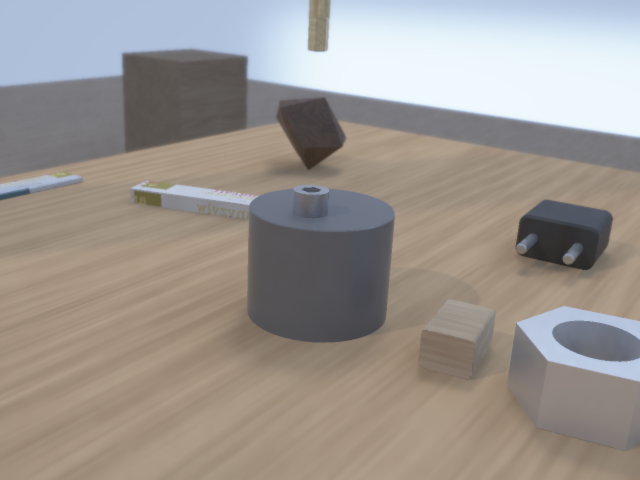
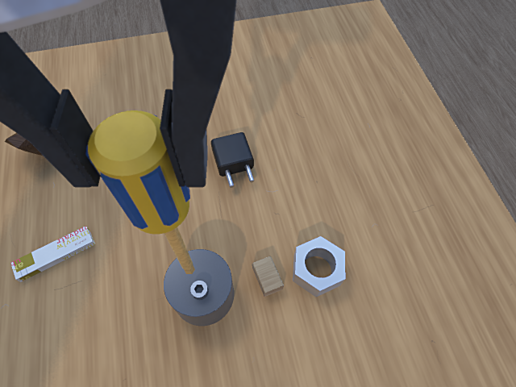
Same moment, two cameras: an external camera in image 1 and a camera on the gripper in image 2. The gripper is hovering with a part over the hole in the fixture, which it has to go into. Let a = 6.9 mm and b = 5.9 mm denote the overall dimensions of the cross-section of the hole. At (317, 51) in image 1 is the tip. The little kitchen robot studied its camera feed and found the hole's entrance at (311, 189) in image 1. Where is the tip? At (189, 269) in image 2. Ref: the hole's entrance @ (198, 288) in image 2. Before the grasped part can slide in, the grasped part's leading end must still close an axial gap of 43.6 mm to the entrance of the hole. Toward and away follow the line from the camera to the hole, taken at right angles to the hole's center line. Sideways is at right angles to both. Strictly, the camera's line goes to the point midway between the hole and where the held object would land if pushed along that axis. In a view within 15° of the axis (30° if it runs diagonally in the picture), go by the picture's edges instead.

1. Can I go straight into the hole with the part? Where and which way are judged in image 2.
Yes. It's lined up and straight, so slide it straight in.
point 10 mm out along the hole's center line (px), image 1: (312, 159)
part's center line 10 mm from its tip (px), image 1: (319, 16)
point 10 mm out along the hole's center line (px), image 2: (197, 285)
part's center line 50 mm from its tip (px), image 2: (174, 238)
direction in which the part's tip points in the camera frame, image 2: [0.00, 0.47, 0.88]
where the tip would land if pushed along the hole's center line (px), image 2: (198, 288)
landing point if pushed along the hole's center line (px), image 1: (311, 189)
